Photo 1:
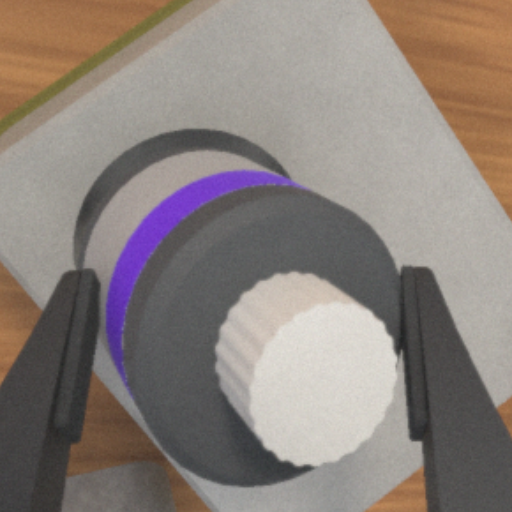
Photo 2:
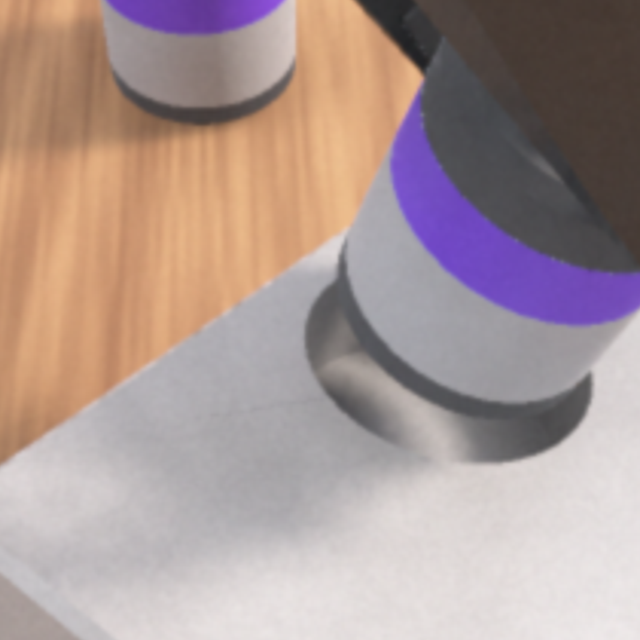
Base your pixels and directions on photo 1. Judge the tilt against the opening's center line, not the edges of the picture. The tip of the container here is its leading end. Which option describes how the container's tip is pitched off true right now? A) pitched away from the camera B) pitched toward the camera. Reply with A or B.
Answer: A

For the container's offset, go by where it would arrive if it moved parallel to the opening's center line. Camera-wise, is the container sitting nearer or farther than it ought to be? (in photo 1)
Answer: nearer

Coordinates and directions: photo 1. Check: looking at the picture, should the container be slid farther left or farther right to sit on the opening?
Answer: Farther right

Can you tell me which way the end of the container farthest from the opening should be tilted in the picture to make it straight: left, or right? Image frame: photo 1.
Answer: Left
